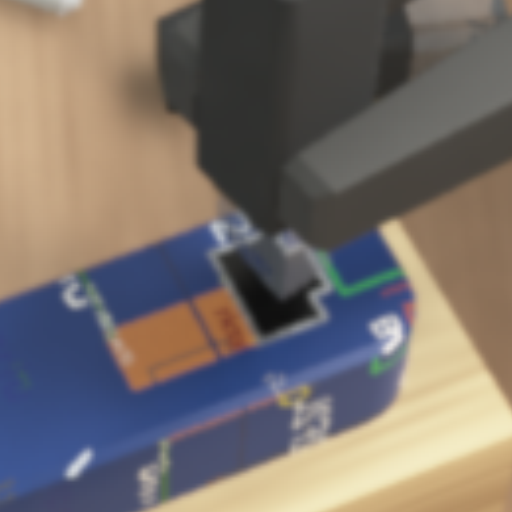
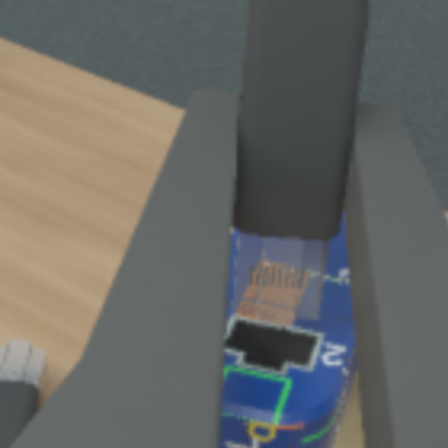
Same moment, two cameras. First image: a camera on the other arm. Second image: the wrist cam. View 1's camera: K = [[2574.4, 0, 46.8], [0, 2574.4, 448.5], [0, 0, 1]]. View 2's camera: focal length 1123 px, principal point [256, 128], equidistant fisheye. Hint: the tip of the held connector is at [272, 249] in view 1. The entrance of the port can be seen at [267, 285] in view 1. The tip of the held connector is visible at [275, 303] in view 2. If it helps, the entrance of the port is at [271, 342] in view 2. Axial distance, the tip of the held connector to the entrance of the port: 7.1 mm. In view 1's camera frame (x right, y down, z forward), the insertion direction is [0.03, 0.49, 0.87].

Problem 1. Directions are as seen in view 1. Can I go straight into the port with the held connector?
Not yet. Turn the held connector 13.3° clockwise, as seen from its top. Then guide it straight in.
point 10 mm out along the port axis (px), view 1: [271, 235]
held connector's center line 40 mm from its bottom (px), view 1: [291, 18]
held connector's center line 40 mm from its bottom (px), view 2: [304, 32]
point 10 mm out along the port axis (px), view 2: [277, 285]
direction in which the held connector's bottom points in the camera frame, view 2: [-0.08, 0.88, 0.46]
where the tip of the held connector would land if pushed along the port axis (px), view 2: [270, 343]
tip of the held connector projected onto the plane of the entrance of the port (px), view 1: [269, 284]
